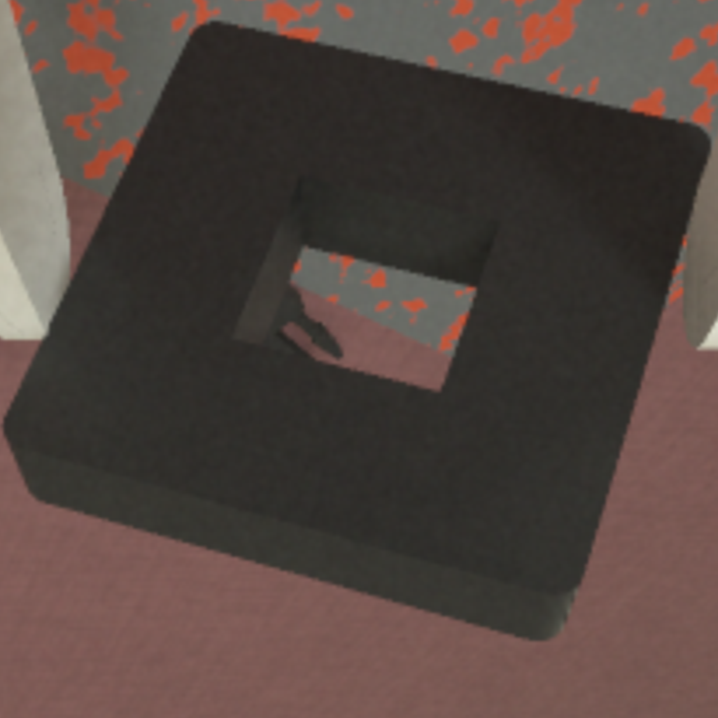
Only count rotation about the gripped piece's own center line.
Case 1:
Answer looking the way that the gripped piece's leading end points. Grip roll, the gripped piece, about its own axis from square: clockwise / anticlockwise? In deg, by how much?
16.0 degrees clockwise

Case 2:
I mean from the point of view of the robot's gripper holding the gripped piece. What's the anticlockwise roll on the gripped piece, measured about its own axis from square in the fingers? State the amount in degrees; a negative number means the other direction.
-16.0

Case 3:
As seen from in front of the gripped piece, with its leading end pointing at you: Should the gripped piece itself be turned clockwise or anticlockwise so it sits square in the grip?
clockwise
